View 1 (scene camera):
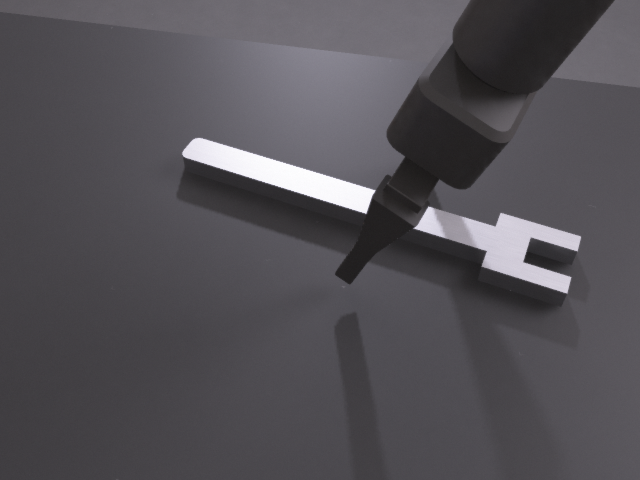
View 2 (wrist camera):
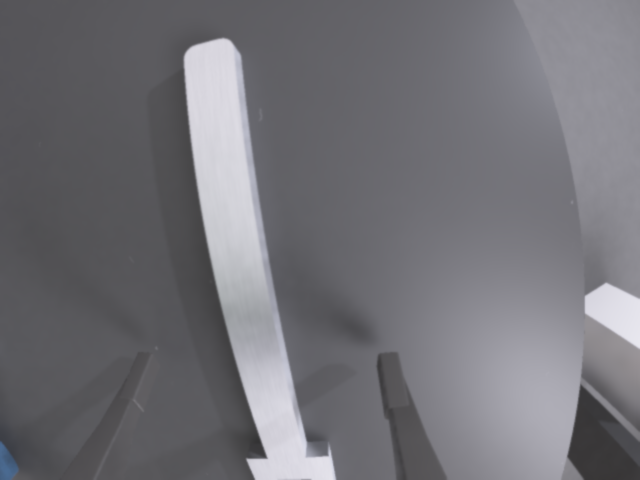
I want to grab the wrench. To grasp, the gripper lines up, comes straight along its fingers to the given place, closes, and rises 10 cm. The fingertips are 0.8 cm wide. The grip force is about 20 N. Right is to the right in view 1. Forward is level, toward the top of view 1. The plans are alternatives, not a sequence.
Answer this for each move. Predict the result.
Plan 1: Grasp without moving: It's held firmly, and lifts cleanly.
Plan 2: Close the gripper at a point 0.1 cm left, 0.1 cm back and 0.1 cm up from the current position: It's held firmly, and lifts cleanly.
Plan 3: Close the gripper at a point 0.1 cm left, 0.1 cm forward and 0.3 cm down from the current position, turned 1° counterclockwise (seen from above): It's held firmly, and lifts cleanly.
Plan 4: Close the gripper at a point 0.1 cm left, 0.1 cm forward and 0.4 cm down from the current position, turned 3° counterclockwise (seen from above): It's held firmly, and lifts cleanly.
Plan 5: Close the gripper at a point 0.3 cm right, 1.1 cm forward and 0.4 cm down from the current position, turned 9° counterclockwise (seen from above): It's held firmly, and lifts cleanly.
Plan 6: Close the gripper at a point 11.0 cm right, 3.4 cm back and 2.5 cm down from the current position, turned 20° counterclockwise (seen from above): A finger hits the table on the way in.
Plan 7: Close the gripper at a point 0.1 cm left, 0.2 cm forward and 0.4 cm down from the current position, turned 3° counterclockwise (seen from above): It's held firmly, and lifts cleanly.
